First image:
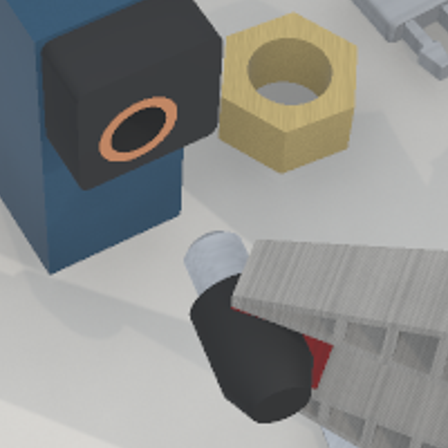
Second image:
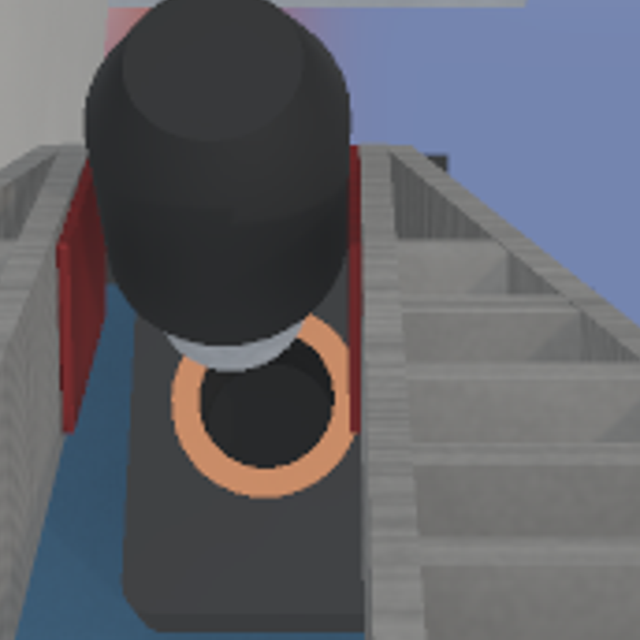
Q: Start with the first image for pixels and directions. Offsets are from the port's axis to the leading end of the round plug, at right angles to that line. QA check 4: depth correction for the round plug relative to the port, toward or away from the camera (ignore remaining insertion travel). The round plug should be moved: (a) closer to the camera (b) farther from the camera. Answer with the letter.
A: a
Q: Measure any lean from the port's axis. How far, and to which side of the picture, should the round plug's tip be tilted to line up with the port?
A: 9° to the left
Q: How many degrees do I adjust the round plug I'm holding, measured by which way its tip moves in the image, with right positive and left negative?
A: -9°
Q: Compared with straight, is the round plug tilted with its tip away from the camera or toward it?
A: It's tilted with its tip away from the camera.
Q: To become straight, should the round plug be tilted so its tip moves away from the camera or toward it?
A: It should be tilted so its tip moves toward the camera.
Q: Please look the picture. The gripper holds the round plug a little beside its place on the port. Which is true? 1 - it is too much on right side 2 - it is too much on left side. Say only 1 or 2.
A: 2
